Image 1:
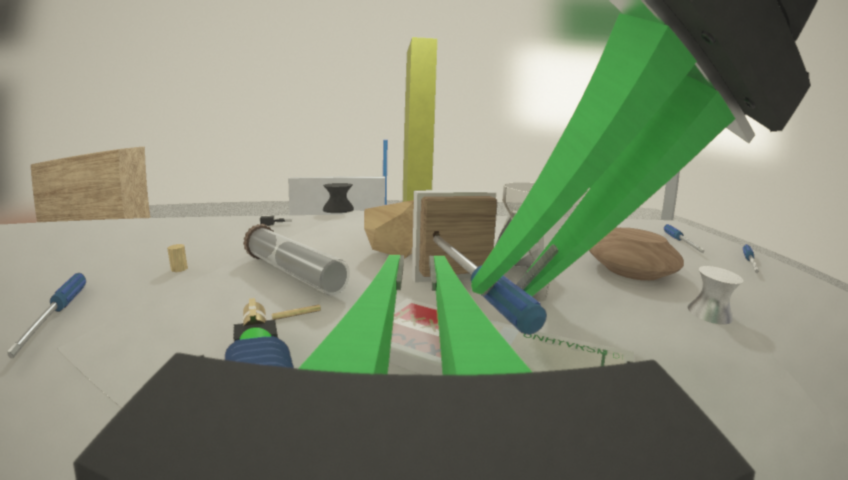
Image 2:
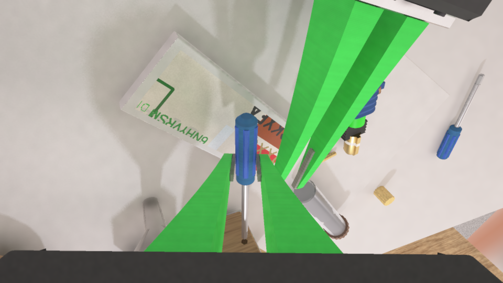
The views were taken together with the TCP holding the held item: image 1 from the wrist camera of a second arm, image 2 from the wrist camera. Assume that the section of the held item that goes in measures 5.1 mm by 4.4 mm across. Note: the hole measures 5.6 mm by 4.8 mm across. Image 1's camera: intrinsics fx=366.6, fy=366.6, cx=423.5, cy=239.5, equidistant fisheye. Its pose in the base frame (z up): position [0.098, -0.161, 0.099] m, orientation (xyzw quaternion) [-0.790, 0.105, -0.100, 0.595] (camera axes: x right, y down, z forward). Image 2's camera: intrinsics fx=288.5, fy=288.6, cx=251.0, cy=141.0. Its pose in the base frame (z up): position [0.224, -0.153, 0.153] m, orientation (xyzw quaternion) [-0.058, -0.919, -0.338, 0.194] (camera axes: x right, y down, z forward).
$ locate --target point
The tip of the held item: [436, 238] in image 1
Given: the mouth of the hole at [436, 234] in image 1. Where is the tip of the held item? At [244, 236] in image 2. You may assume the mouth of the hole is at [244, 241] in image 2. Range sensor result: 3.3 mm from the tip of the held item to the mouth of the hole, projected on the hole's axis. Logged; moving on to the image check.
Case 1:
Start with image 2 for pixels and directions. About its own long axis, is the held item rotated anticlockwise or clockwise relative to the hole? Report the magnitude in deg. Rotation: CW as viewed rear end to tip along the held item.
Hard to tell from this view: probably between 25 deg clockwise and 8 deg anticlockwise. I'd look again from closer, or from another side.

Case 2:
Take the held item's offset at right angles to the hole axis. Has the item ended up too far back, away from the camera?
Yes

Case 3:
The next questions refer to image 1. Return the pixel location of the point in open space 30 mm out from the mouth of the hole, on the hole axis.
[452, 247]

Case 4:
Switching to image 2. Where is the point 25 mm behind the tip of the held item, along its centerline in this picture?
[244, 218]

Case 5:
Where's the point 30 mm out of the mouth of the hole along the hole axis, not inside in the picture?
[244, 219]

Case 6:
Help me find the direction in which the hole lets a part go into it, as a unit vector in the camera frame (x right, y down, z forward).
[-0.03, 0.76, 0.64]

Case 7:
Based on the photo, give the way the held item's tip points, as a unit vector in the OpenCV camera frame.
[-0.02, 0.76, 0.64]

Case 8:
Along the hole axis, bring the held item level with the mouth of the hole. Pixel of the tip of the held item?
[244, 239]

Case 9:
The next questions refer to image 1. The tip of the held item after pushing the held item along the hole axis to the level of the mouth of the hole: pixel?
[435, 237]

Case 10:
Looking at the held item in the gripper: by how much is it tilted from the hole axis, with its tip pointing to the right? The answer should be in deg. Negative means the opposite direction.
0
